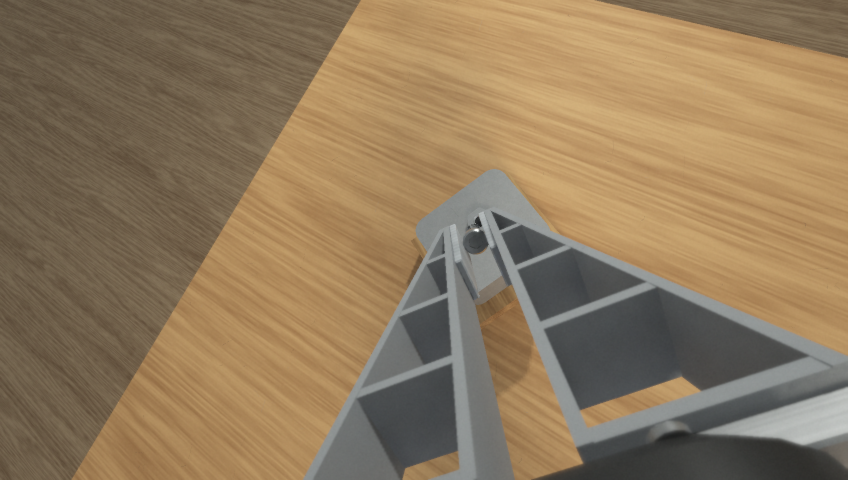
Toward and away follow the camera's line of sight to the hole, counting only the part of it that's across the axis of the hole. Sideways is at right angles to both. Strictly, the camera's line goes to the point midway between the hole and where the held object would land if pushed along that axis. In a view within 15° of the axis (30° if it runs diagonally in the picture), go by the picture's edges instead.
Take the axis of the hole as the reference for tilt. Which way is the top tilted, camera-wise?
Toward the camera.
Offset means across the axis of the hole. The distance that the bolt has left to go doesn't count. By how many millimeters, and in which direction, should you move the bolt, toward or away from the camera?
17 mm away from the camera
